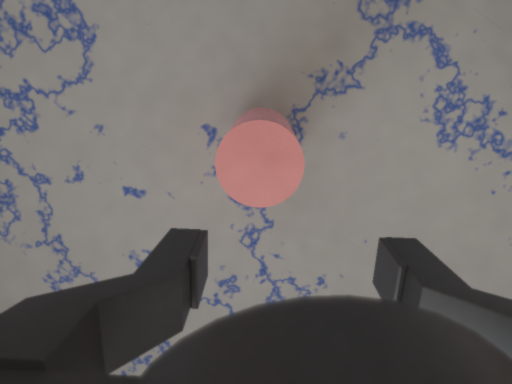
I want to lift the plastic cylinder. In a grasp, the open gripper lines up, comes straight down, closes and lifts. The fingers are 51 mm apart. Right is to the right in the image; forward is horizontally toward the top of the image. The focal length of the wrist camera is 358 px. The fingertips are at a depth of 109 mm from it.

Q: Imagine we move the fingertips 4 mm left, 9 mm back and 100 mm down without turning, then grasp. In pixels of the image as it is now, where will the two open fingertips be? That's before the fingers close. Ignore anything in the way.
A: [228, 187] and [316, 191]

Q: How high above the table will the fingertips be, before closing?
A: 64 mm

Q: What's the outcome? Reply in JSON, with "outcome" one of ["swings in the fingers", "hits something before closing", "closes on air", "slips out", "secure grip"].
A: {"outcome": "hits something before closing"}

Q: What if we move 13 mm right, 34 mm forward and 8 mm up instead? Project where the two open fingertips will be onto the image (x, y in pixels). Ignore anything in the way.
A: [246, 146] and [448, 154]

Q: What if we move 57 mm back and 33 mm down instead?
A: [224, 333] and [340, 339]
